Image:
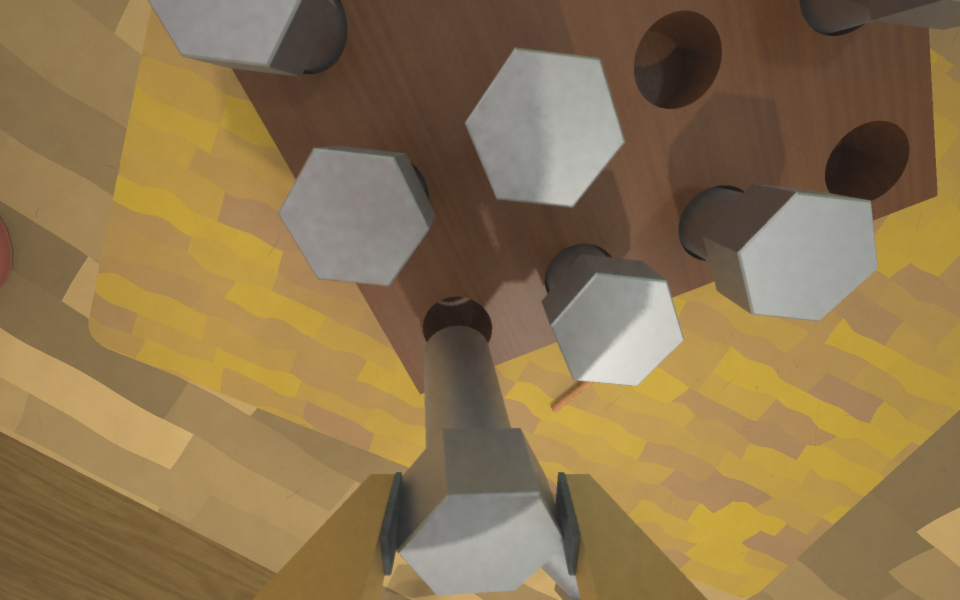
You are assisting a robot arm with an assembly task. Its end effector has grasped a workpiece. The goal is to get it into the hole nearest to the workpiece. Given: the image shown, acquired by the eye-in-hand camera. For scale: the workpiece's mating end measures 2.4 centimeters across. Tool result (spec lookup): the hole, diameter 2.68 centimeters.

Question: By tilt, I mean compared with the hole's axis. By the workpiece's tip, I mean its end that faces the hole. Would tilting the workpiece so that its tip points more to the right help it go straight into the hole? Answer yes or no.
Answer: yes

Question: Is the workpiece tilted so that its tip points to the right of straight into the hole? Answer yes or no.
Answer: no

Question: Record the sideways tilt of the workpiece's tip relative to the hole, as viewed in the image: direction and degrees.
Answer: Left, 7.9°

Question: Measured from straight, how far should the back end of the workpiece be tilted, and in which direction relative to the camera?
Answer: 4.2°, toward the camera

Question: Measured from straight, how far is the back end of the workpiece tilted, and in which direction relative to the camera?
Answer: 4.2°, away from the camera

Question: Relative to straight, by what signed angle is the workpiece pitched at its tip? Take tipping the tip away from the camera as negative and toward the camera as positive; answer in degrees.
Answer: +4.2°

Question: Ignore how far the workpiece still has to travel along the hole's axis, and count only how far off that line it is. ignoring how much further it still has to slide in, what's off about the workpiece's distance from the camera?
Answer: it's too far

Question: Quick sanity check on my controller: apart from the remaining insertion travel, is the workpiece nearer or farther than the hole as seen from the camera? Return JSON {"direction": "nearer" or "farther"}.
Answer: {"direction": "farther"}

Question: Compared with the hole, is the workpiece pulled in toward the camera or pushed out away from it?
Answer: Pushed out

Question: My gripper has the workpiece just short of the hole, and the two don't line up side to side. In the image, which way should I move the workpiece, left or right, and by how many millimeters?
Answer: Left, 0.8 mm

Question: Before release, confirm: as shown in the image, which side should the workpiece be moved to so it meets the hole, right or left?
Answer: Left
